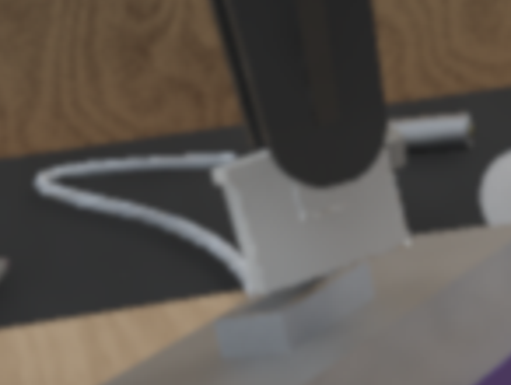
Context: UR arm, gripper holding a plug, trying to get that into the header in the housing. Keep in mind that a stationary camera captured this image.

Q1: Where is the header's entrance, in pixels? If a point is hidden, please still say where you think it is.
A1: [292, 289]
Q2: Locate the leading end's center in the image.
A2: [331, 268]
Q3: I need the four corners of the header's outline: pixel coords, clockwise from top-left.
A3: [235, 314], [309, 270], [347, 265], [275, 309]
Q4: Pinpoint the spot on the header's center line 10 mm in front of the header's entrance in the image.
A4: [277, 217]
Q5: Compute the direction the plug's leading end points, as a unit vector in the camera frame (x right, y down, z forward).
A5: [0.30, 0.92, 0.26]
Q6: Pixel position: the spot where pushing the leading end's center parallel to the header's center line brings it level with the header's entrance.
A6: [334, 285]
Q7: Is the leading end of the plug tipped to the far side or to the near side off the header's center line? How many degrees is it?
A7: Near side, 2 deg
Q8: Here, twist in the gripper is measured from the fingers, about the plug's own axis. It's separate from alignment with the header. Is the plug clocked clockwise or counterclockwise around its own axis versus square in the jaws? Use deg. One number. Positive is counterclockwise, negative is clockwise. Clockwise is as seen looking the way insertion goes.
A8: 8
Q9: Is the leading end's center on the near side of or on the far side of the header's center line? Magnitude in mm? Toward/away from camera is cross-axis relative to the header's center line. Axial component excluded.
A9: Unclear from this view: probably between 10 mm to the near side and 1 mm to the far side. I'd look again from closer, or from another side.
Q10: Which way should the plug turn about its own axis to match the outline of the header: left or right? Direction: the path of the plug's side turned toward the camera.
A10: Right
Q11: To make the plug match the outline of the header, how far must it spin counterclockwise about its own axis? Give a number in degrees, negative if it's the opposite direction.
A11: 42
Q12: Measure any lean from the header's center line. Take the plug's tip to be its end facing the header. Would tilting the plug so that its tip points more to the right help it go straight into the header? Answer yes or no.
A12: no
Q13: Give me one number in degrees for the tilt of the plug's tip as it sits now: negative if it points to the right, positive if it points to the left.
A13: -4°
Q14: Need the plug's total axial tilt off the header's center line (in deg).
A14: 4 deg
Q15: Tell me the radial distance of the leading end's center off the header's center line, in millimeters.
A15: 7 mm
